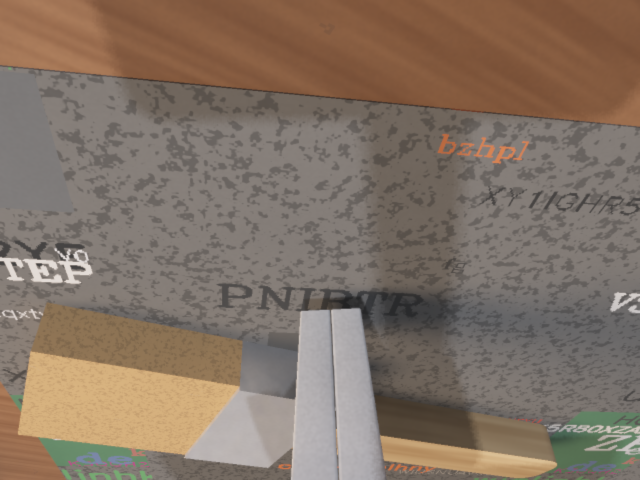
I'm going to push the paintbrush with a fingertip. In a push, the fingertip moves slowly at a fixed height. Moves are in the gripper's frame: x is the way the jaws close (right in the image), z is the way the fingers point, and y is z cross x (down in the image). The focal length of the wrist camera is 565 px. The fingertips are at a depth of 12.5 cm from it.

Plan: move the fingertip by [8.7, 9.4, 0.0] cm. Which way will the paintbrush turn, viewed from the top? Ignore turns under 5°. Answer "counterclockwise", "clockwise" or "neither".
neither

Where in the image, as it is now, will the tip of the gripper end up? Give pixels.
[589, 455]
